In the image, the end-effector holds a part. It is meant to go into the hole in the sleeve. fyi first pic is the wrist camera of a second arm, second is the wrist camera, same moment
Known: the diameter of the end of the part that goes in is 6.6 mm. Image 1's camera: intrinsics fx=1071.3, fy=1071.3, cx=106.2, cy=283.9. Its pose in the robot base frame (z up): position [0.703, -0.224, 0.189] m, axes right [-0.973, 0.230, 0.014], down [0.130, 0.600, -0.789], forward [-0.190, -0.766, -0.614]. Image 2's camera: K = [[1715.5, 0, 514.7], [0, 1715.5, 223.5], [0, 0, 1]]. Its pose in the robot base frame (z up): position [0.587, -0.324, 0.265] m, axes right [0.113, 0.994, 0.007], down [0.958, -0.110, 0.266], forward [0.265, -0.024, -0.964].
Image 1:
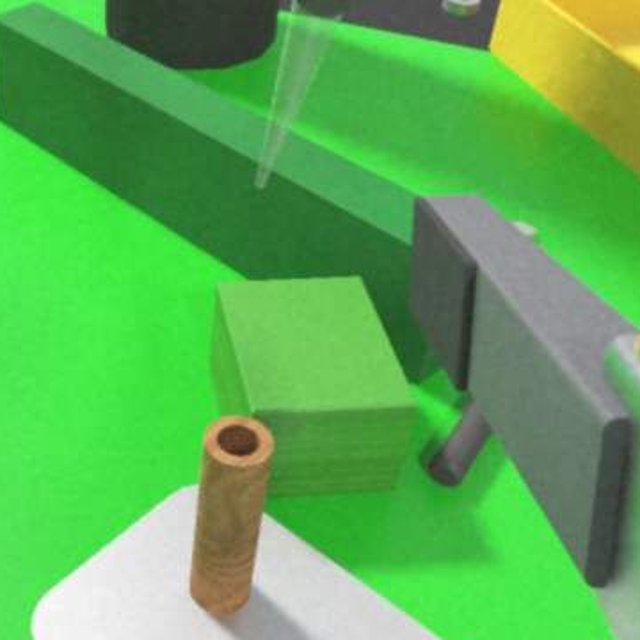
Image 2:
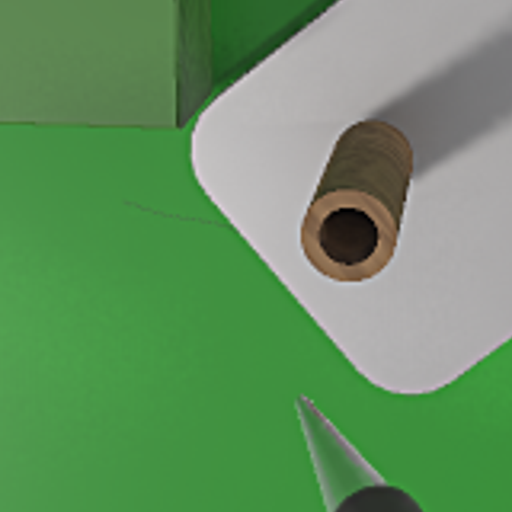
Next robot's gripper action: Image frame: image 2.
Swing the part's back end 14 degrees left and 8 degrees to the far side, pivoting on its tip. Move the part 0.5 mm left and 1.7 mm to the near side. Then push it straight in.
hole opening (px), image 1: [238, 440]
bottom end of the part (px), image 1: [259, 185]
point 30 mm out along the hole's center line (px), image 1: [254, 313]
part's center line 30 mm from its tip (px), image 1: [310, 30]
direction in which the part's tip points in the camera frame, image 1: [-0.10, 0.59, 0.80]
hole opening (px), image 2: [348, 236]
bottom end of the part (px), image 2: [301, 401]
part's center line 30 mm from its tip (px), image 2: [361, 506]
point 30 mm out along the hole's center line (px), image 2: [326, 307]
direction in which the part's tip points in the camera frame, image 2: [-0.29, -0.20, 0.94]
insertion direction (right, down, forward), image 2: [-0.01, -0.27, 0.96]
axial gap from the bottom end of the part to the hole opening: 55.2 mm
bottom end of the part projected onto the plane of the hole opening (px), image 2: [348, 249]
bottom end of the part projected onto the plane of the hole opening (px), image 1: [228, 441]
